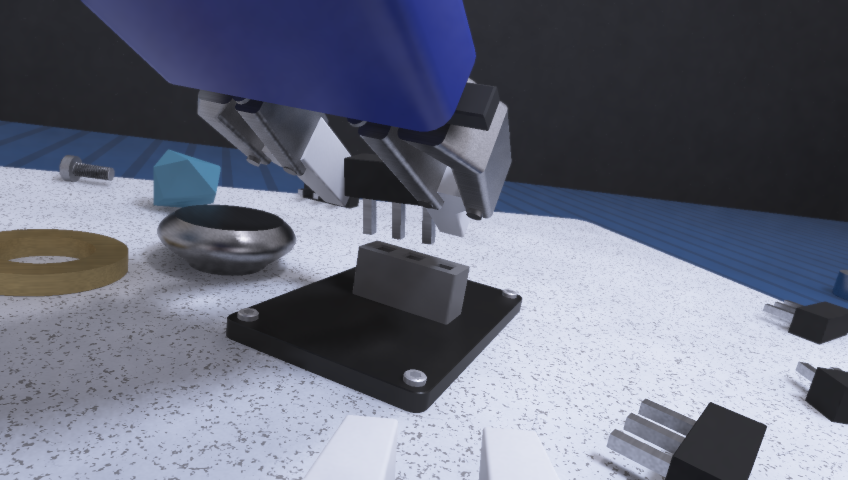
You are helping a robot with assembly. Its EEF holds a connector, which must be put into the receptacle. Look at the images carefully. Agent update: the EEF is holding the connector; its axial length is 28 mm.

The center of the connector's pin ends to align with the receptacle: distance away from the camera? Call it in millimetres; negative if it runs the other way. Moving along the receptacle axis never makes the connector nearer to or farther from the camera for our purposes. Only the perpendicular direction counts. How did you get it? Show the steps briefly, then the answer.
Lower end at (398, 237), receptacle at (414, 256)
Gap along the axis ≈ 4.7 mm
Pushed straight in, it lands at (396, 250)
Its miss has a component of 3.6 px away from the camera
Scale that way ≈ 0.74 px/mm
Offset = 3.6 / 0.74 = 4.9 mm
Answer: -4.9
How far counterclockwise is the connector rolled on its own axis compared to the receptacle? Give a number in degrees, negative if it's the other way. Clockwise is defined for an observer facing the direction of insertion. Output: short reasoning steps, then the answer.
Across its lower end, its midline runs from (365, 232) to (433, 243)
Matched to the receptacle, that would run from (365, 232) to (432, 243)
So it's rolled about 0°
Answer: 0
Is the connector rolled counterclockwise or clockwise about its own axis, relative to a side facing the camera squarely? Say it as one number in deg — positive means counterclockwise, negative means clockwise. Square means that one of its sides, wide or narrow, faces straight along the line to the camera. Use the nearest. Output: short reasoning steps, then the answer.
Across its lower end, its midline runs from (365, 232) to (433, 243)
Square to the camera, that would run from (360, 237) to (436, 238)
So it's rolled about 27° clockwise
Answer: -27
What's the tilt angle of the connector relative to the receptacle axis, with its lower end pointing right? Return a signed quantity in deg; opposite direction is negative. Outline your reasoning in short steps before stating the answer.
Lower end at (398, 237)
20 mm back along its center line: (398, 183)
If it were straight, that would be at (406, 183)
The difference has a component of 7.8 px left
At about 2.82 px/mm, that's 7.8 / 2.82 = 2.8 mm
Its top leans asin(2.8 / 20) = 8° that way, so its lower end points right
Answer: 8
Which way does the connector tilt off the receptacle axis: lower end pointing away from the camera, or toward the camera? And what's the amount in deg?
away, 4°
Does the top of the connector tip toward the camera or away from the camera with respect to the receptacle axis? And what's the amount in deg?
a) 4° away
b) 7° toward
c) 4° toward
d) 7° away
c
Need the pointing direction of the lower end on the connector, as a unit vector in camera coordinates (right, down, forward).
[-0.02, 0.95, 0.30]
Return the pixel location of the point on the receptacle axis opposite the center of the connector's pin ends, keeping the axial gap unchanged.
(416, 244)
